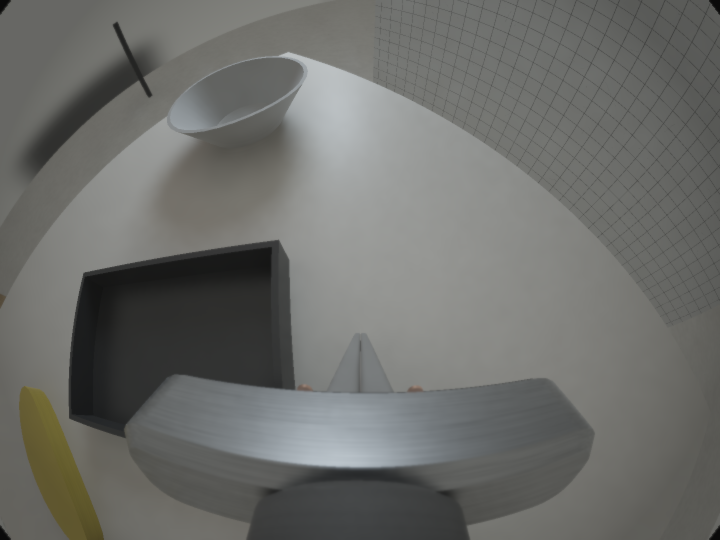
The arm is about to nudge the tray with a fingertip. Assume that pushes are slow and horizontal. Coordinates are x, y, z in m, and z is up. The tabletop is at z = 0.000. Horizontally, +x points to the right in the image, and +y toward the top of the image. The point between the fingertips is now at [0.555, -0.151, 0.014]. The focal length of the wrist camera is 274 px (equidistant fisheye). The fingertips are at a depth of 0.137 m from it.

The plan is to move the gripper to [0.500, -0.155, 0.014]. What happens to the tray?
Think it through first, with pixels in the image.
The push goes from [360, 340] to [257, 344].
In the image, it goes mostly left.
The center of mass is at [161, 351]. Projected to the push's height, it's at [155, 350].
The push's line passes through the center of mass.
Pushing left, through the center of mass, slides it with almost no turn.
Answer: It slides along with almost no turn.
